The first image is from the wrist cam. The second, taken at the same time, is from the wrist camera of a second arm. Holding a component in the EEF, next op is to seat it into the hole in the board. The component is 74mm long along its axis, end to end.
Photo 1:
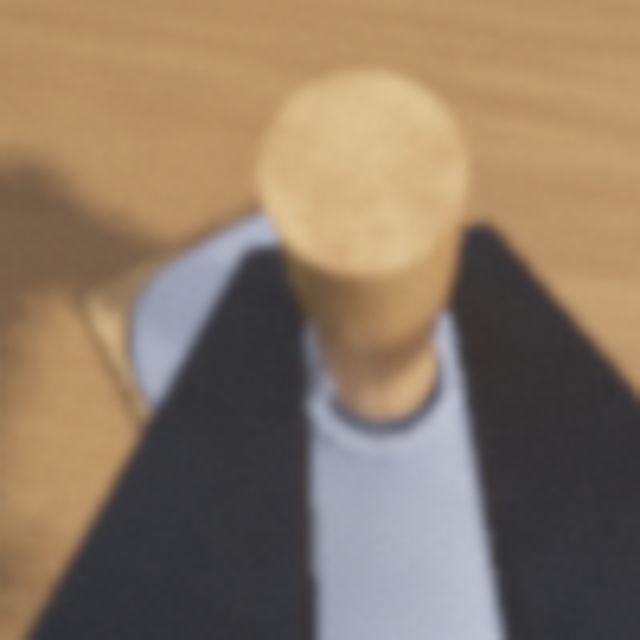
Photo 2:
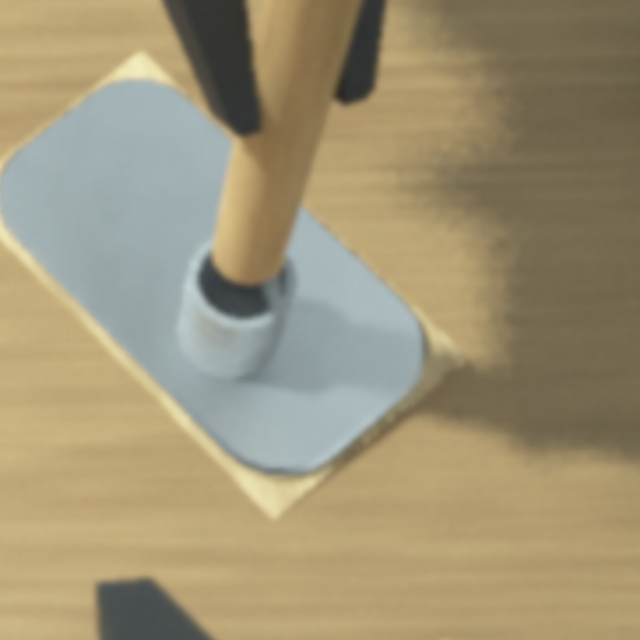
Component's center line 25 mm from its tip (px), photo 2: (272, 154)
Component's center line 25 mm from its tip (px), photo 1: (376, 323)
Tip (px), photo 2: (249, 251)
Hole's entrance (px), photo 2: (242, 279)
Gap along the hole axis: 8.4 mm
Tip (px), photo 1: (380, 363)
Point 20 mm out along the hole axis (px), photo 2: (259, 208)
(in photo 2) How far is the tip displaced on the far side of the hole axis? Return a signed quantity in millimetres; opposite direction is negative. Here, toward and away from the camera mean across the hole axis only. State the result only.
0.0
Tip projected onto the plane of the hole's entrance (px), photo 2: (242, 279)
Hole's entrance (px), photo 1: (381, 373)
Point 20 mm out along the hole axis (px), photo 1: (378, 347)
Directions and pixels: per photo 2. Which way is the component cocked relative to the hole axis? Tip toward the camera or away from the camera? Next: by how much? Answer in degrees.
0°
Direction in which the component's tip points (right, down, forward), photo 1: [0.04, 0.28, 0.96]
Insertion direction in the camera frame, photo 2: [0.07, 0.36, 0.93]
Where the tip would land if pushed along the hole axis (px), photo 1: (381, 373)
